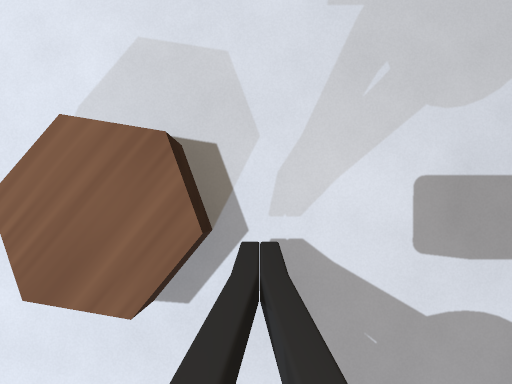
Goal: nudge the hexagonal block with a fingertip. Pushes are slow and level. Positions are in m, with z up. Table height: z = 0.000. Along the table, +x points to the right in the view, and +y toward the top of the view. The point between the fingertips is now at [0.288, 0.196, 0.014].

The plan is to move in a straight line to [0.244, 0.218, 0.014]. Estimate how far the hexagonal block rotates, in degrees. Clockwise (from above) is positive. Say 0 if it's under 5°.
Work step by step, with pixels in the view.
The push goes from [259, 256] to [120, 187].
In the view, it goes mostly left.
The center of mass is at [110, 214].
The push's line passes above the center of mass.
Pushing left, above the center of mass, turns it counterclockwise.
Answer: -25

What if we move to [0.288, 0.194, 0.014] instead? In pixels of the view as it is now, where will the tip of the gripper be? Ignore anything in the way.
[259, 263]

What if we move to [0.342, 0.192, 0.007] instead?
[422, 265]
